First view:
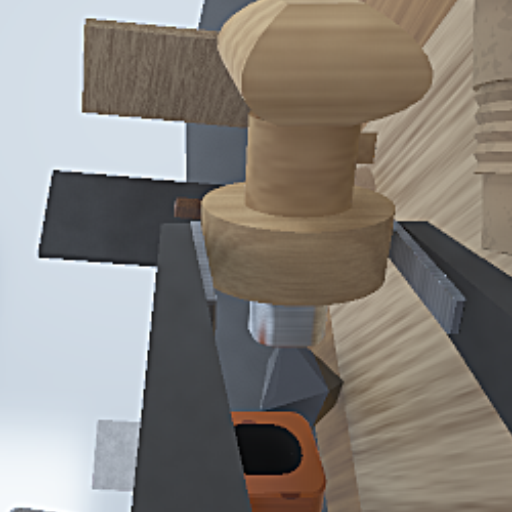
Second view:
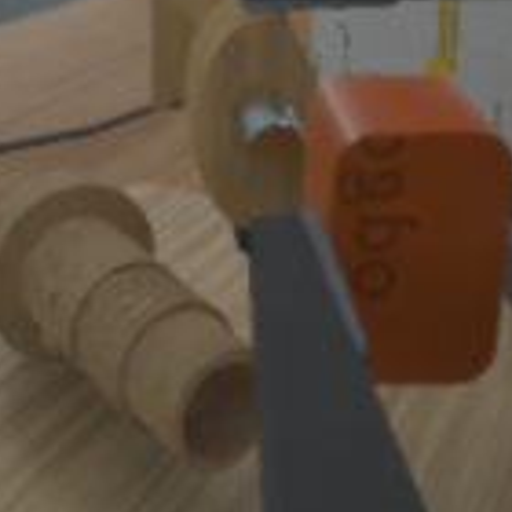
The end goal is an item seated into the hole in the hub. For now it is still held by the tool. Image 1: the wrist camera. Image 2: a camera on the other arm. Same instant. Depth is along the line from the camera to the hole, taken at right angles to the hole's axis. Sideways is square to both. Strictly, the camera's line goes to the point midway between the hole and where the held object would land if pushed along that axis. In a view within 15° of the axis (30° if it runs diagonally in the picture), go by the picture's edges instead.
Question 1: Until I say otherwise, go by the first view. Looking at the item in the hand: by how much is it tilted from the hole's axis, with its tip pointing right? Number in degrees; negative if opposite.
1
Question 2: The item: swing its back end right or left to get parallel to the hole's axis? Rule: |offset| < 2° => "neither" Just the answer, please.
neither
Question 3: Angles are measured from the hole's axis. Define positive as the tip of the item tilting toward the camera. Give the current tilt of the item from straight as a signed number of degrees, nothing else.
3
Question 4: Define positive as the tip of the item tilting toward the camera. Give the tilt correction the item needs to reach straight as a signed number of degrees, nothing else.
-3
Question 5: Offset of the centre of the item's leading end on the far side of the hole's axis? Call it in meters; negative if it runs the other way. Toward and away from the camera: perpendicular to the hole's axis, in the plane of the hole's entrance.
0.0117
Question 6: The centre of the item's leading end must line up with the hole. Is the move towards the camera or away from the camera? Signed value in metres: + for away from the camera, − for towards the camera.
-0.0117
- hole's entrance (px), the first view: [259, 448]
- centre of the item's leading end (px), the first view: [285, 331]
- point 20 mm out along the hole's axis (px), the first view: [265, 387]
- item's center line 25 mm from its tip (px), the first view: [293, 242]
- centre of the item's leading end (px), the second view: [276, 169]
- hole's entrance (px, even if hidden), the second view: [376, 211]
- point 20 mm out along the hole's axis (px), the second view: [346, 149]
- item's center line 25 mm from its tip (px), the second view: [251, 111]
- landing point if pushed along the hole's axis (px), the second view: [302, 253]
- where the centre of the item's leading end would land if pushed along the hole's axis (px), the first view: [277, 410]
